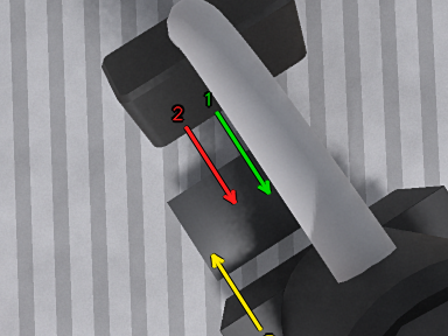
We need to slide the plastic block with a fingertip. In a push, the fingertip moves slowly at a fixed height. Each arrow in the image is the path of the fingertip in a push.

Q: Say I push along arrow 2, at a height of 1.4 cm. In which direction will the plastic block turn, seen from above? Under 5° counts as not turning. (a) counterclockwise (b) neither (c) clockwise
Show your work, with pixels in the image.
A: The push goes from [186, 127] to [234, 201].
In the image, it goes mostly down.
The center of mass is at [239, 210].
The push's line passes through the center of mass.
Pushing down, through the center of mass, slides it with almost no turn.
Answer: b
